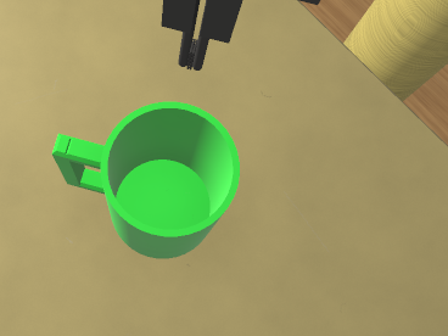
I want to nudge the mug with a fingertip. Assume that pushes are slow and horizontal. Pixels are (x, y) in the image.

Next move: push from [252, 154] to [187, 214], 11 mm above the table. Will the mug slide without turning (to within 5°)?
No.
